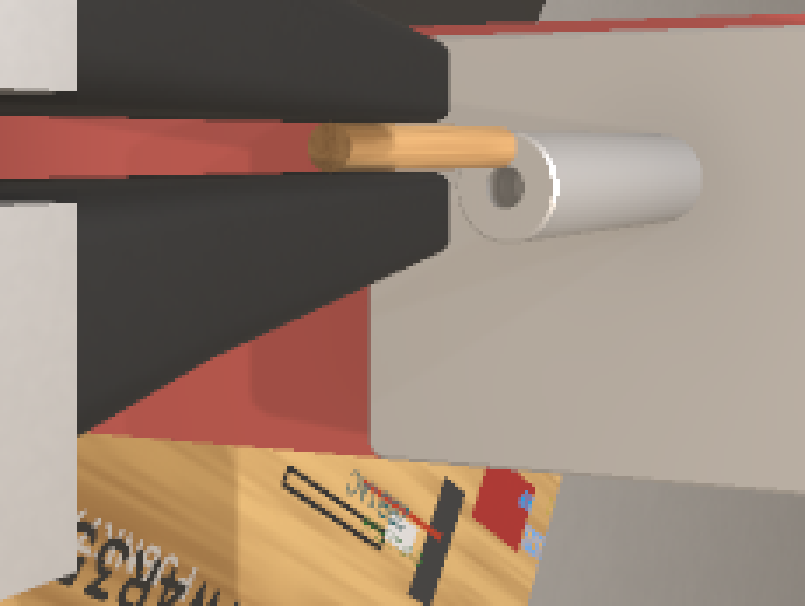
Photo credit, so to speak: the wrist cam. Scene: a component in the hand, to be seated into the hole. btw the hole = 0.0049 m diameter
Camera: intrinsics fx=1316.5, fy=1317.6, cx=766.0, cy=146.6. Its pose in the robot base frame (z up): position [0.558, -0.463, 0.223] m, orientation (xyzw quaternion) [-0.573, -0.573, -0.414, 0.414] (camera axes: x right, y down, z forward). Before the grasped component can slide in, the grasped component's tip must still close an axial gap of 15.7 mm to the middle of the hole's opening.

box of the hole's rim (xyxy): [486, 165, 524, 208]
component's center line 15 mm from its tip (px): x=414, y=147
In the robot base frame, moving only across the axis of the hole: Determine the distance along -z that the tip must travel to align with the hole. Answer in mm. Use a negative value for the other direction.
8.1
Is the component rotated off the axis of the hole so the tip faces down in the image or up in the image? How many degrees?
0°
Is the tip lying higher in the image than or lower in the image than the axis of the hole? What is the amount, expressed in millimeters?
4.3 mm higher
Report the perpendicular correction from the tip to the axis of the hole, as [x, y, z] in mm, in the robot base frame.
[4.5, 0.0, -8.1]
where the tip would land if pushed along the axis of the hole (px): x=569, y=147
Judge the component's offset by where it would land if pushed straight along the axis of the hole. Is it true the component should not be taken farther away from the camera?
No
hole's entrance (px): x=505, y=187
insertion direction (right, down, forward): [0.31, 0.00, 0.95]
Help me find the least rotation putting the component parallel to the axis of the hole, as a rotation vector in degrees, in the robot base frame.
[0, 0, 0]
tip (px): x=498, y=147
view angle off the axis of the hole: 29°
